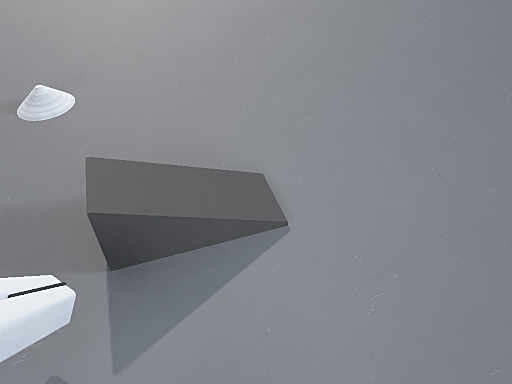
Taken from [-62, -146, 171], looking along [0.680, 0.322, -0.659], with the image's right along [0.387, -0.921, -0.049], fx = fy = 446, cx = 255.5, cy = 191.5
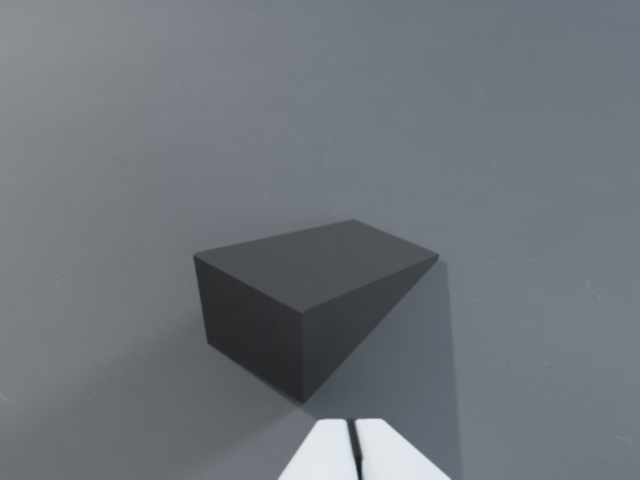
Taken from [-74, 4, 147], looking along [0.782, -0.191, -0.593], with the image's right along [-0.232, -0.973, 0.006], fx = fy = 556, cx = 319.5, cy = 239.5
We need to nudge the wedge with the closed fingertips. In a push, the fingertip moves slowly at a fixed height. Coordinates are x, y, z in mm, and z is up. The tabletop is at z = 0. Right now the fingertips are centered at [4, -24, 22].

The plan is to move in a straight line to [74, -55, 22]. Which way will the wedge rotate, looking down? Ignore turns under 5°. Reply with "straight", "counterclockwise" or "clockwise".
counterclockwise

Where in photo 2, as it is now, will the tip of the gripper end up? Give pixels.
[380, 260]

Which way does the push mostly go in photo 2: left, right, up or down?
up

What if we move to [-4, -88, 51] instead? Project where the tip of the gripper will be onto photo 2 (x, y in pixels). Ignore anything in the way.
[633, 346]

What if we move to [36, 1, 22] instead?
[238, 367]
